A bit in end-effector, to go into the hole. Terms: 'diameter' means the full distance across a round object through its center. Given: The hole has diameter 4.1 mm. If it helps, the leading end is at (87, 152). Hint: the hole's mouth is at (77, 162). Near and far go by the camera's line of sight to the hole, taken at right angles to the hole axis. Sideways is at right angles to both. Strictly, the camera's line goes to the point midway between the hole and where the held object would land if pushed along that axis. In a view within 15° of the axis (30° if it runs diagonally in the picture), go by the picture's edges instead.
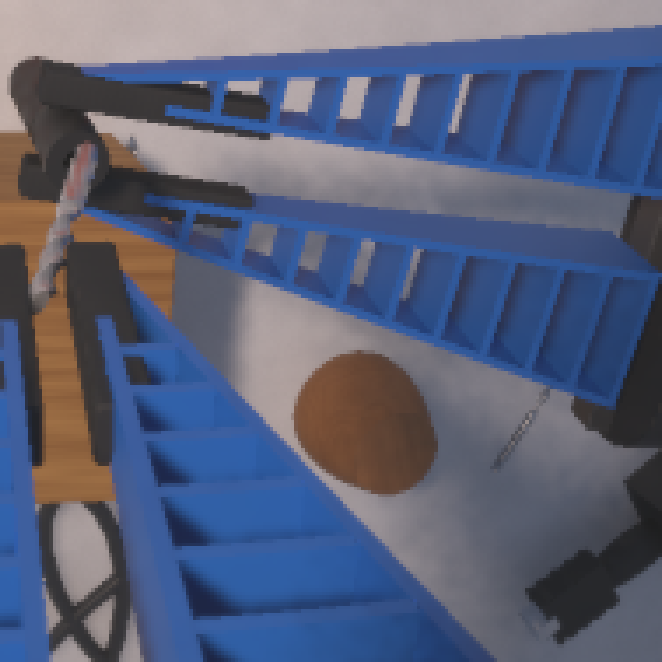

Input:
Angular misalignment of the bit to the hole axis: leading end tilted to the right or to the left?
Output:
right
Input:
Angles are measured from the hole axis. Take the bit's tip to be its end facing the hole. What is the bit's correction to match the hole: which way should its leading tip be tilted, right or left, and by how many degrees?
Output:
Left, 13.6 degrees
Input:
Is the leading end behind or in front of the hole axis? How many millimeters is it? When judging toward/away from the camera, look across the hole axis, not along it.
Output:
in front, 5.9 mm
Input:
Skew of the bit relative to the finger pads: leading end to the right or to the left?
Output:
right
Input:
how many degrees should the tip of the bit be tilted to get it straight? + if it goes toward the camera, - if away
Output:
+9.6°
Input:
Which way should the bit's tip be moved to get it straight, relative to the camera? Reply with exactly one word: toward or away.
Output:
toward
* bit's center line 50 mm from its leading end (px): (45, 287)
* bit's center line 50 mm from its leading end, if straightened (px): (169, 299)
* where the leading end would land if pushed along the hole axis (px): (72, 125)
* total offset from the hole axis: 6.3 mm
